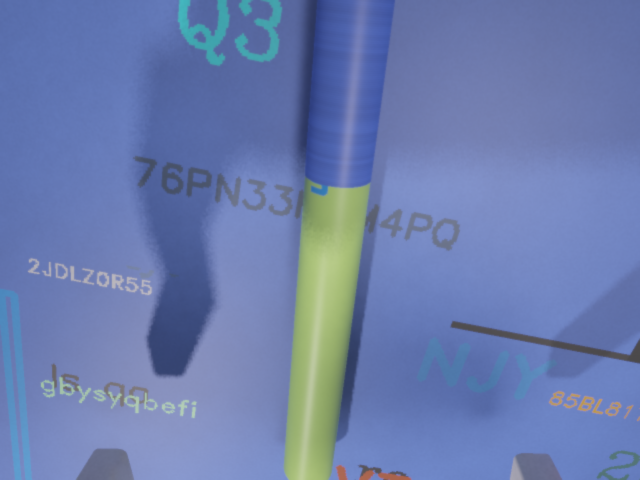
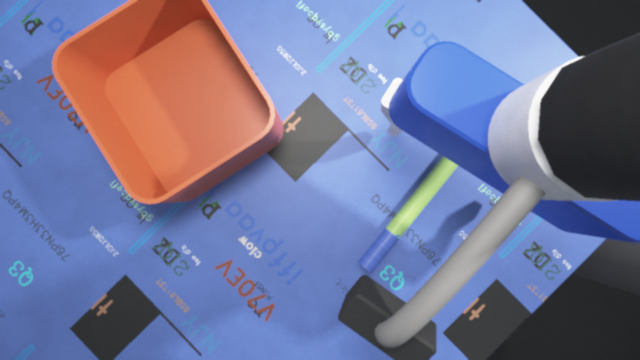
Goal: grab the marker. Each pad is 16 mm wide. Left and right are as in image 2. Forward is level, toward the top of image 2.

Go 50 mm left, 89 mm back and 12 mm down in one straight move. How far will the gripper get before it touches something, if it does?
All the way
